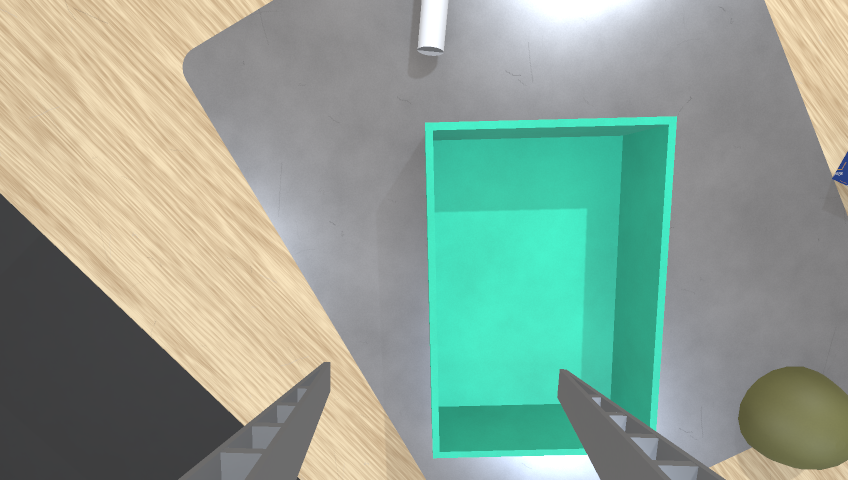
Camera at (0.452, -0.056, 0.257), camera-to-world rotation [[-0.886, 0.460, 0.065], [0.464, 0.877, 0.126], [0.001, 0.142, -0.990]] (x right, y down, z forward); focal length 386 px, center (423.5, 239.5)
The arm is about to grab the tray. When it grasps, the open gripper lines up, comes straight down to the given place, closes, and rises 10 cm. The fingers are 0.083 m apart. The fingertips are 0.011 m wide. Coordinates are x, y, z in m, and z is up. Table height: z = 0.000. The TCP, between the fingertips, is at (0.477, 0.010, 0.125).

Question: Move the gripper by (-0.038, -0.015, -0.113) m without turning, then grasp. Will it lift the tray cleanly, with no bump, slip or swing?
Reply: Yes

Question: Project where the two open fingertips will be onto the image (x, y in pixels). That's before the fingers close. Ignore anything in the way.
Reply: (412, 245) and (541, 249)
